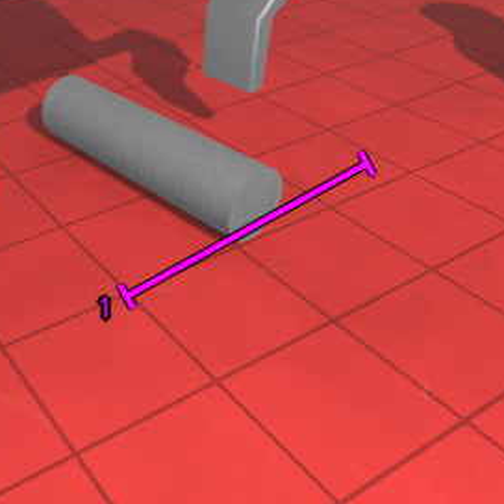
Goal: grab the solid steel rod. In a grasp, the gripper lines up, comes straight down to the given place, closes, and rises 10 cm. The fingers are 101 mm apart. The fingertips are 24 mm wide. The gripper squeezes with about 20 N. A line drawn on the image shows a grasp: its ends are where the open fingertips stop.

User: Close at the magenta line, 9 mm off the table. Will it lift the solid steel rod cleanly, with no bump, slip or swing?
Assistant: Yes.
